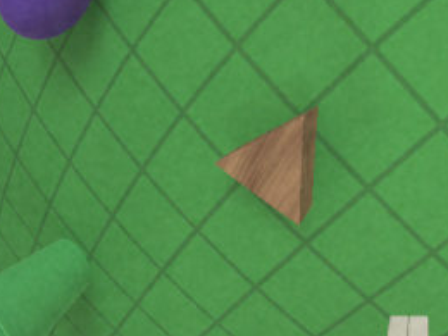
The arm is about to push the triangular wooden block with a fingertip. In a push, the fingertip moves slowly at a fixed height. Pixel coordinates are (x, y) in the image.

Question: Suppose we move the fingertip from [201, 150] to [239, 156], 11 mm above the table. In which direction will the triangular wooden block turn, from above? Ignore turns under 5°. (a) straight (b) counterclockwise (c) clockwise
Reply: a
